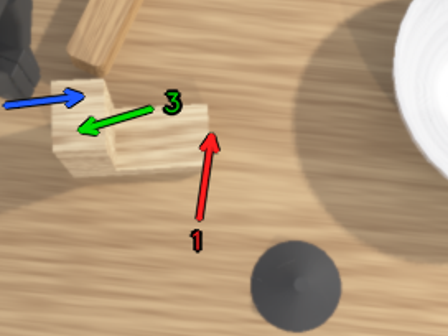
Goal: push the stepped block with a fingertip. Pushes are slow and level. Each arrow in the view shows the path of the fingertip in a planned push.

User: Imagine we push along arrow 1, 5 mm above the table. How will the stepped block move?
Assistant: It slides, and turns counterclockwise by about 30° (seen from above).
